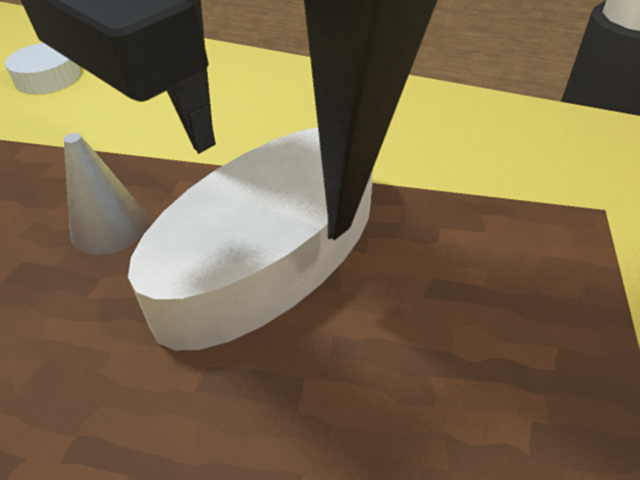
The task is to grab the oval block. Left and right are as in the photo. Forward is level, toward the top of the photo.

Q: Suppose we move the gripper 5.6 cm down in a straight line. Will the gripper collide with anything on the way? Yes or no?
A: Yes
